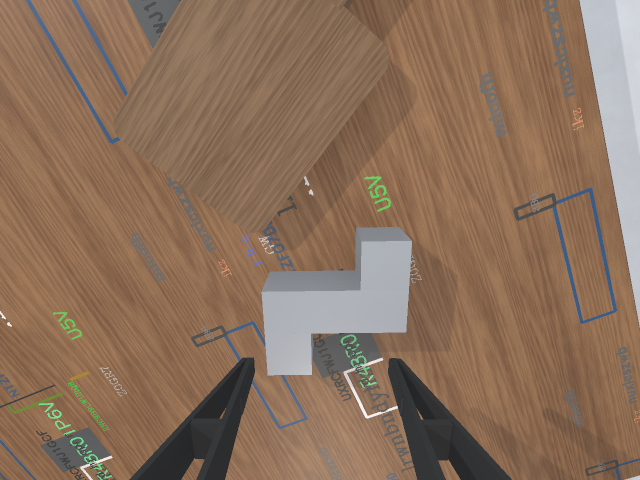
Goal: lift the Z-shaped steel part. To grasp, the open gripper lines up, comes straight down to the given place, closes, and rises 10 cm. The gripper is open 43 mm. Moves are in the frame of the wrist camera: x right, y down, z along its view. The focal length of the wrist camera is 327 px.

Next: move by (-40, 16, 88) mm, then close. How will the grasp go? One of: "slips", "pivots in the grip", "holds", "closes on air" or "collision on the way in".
collision on the way in
